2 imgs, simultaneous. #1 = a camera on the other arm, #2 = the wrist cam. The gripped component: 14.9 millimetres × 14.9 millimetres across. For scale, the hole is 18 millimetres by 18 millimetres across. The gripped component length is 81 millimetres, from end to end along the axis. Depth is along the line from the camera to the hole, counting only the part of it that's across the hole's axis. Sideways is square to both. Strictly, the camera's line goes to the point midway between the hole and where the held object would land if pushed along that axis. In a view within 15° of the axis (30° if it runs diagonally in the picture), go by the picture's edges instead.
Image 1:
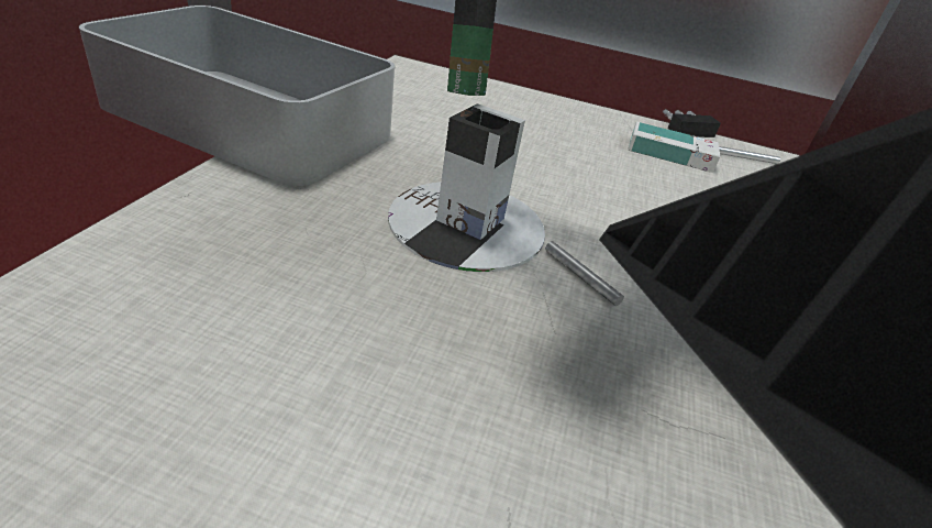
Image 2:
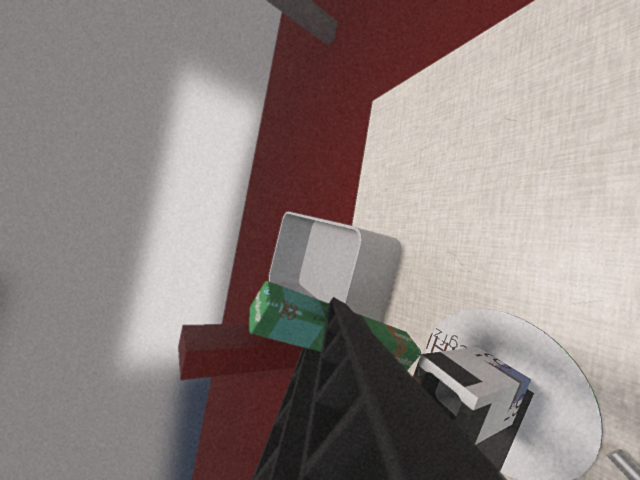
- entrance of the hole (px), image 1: [488, 118]
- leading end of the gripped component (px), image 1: [466, 93]
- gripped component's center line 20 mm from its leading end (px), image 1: [470, 51]
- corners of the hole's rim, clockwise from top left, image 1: [462, 118], [480, 108], [512, 119], [495, 130]
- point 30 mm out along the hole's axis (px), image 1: [499, 55]
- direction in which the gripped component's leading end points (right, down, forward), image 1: [-0.11, 0.92, 0.37]
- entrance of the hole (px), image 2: [436, 400]
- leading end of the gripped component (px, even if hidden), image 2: [405, 351]
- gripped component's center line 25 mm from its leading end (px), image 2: [368, 340]
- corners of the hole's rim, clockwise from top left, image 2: [425, 369], [462, 399], [447, 435], [413, 401]
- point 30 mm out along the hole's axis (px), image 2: [391, 414]
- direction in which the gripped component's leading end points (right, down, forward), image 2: [0.82, 0.40, 0.41]
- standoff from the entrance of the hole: 3.9 mm
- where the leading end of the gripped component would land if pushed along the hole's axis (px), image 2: [410, 351]
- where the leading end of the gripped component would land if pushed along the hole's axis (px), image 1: [465, 101]
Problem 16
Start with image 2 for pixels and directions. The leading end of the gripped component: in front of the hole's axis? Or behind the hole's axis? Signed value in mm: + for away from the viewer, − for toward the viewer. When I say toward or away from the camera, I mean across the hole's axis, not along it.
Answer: +5.0
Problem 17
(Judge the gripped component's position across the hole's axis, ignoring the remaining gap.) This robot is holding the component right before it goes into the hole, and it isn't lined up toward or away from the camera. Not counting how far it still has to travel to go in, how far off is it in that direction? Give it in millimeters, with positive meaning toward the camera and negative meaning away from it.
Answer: -5.0 mm
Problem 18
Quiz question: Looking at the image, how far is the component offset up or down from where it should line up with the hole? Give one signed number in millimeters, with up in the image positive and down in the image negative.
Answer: +21.9 mm
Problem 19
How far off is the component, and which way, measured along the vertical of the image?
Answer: 21.9 mm toward the top
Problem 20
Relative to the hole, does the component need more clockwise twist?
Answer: No.
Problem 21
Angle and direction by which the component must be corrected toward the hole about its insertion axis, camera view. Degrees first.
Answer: 13° counterclockwise
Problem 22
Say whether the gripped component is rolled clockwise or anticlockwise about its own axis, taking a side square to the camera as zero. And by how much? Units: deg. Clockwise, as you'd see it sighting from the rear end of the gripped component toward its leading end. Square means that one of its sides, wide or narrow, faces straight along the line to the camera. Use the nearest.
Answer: 35 deg clockwise
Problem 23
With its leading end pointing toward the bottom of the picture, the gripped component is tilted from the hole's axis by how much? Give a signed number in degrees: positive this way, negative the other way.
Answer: +15
